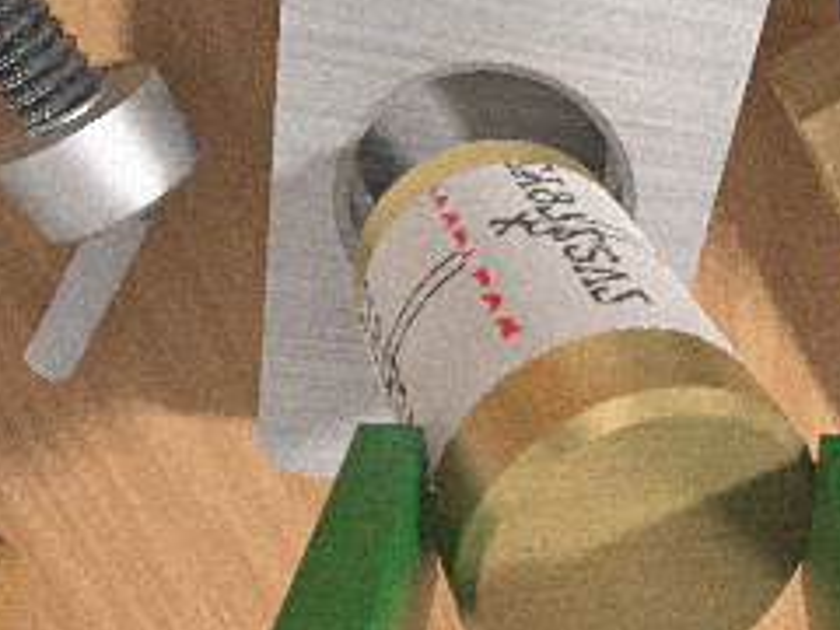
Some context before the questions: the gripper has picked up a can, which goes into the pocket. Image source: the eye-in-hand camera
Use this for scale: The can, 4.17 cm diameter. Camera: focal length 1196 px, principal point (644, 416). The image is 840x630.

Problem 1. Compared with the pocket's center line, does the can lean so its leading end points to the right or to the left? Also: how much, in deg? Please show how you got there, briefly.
Leading end at (489, 266)
50 mm back along its center line: (593, 456)
If it were straight, that would be at (502, 469)
The difference has a component of 91.9 px to the right
At about 8.52 px/mm, that's 91.9 / 8.52 = 10.8 mm
Its back end leans asin(10.8 / 50) = 12° that way, so its leading end points to the left
=> 12 degrees left
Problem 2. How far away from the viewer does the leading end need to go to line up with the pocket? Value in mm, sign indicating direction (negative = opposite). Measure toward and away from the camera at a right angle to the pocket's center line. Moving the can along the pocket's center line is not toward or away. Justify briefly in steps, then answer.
Leading end at (489, 266), pocket at (487, 209)
Gap along the axis ≈ 11.0 mm
Pushed straight in, it lands at (487, 233)
Its miss has a component of 23.7 px away from the viewer
Scale that way ≈ 5.81 px/mm
Offset = 23.7 / 5.81 = 4.1 mm
=> -4.1
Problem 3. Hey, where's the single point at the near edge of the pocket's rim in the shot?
(479, 75)
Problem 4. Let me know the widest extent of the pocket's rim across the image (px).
277
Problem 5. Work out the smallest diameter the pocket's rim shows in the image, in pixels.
251
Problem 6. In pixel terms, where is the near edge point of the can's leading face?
(482, 148)
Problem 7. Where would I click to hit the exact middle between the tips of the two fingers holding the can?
(621, 507)
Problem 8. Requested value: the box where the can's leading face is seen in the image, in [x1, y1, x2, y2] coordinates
[363, 147, 607, 372]
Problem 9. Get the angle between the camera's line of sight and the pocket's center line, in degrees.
25
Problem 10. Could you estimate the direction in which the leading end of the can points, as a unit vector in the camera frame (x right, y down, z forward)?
[-0.34, -0.55, 0.76]
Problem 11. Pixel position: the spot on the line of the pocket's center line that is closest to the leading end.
(489, 242)
